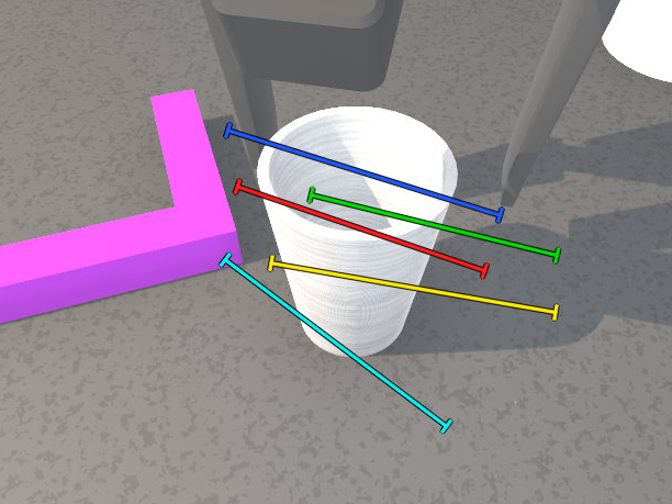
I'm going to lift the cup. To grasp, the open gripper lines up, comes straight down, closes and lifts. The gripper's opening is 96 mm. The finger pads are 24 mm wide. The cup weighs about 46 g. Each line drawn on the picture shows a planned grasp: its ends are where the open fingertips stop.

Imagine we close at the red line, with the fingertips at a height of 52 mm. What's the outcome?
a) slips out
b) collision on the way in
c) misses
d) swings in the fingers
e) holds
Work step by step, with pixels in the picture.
Open fingertips: (237, 186) and (484, 270)
Way in: clear.
The fingers overlap it by 28 mm from their tips.
Width at the pads: 60 mm
Once gripped, the pads press on it about 5° from head-on.
Weight: about 46 g
Center of mass: (354, 251), 0 mm horizontally from the middle of where it's gripped
The pads can hold that.
Answer: e
